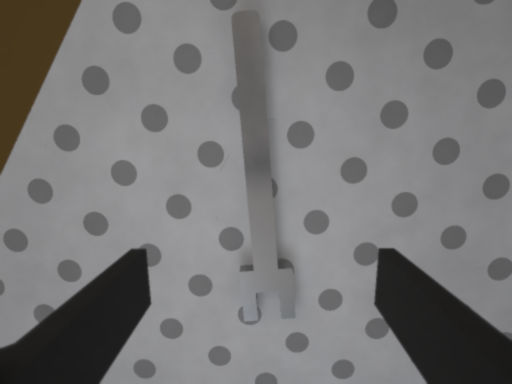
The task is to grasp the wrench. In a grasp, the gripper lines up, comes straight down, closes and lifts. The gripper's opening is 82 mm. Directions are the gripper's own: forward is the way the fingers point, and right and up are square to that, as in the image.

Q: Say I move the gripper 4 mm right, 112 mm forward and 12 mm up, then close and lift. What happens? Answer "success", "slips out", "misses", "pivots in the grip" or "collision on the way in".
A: misses

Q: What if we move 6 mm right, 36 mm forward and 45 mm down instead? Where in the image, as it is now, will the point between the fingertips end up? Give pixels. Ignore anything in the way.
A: [274, 323]

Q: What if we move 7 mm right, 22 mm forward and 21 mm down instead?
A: [276, 295]

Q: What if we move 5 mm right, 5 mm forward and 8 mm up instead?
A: [274, 251]

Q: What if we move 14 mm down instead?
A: [261, 312]
